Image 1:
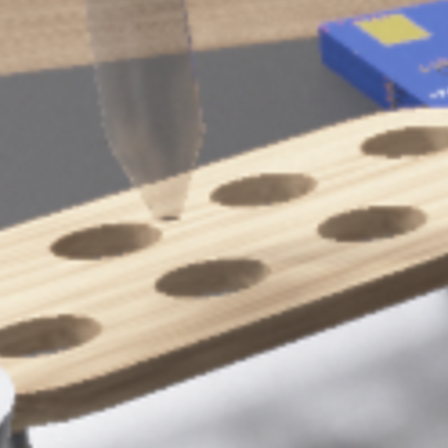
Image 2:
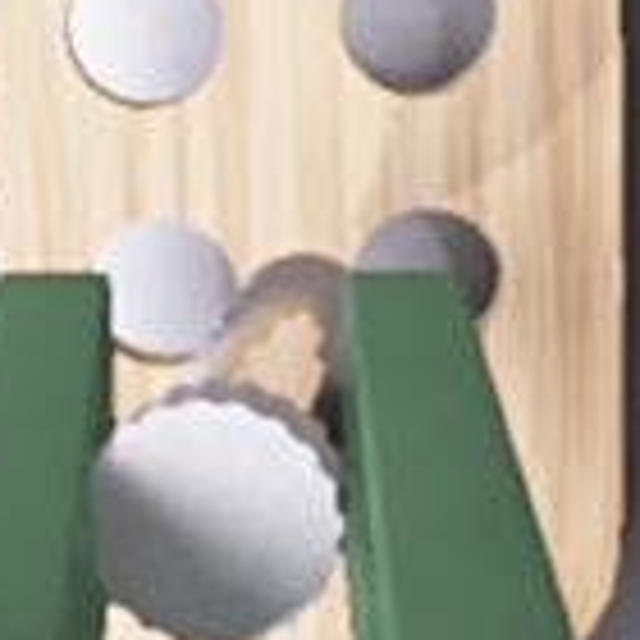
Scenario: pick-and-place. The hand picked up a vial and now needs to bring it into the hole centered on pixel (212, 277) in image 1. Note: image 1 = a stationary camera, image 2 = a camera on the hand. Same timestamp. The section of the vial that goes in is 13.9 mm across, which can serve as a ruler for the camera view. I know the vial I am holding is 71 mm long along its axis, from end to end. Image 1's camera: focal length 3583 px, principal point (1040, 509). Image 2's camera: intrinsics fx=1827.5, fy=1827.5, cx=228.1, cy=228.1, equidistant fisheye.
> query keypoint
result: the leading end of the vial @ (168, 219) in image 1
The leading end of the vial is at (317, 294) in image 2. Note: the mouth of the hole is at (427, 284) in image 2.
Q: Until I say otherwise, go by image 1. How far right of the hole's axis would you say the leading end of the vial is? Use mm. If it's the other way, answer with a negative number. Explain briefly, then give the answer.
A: Tip at (168, 219), hole at (212, 277)
Gap along the axis ≈ 6.3 mm
Pushed straight in, it lands at (175, 260)
Its miss has a component of 34.1 px left
Scale that way ≈ 7.09 px/mm
Offset = 34.1 / 7.09 = 4.8 mm
Answer: -4.8
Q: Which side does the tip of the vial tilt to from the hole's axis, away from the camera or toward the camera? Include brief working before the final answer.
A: Tip at (168, 219)
20 mm back along its center line: (147, 83)
If it were straight, that would be at (145, 86)
The difference has a component of 3.7 px away from the camera
At about 1.88 px/mm, that's 3.7 / 1.88 = 2.0 mm
Its tail end leans asin(2.0 / 20) = 6° that way, so its tip points toward the camera
Answer: toward
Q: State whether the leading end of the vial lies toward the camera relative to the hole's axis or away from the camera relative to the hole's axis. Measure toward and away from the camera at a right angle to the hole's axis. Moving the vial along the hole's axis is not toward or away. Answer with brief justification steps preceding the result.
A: Image 1: tip at (168, 219), hole at (212, 277)
Image 2: tip at (317, 294), hole at (427, 284)
Let g be the gap along the axis, d the offset away from image 1's camera, and s the offset to the right in image 1
s ≈ -4.8 mm
In image 1 it looks 9.3 mm out along the axis: 0.95 g + 0.32 d = 9.3
In image 2 it looks -11.2 mm across the axis (right is positive): -0.8 d + 0.6 s = -11.2
Solving: g = 6.3 mm, d = 10.4 mm
Answer: away
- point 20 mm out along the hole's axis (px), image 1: (190, 144)
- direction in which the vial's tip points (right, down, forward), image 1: [0.07, 0.95, 0.31]
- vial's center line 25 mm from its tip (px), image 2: (289, 355)
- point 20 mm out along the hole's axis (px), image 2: (435, 341)
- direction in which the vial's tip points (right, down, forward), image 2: [0.15, -0.18, 0.97]
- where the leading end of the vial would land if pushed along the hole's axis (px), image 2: (318, 277)
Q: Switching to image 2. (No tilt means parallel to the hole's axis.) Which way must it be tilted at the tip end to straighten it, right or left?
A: left
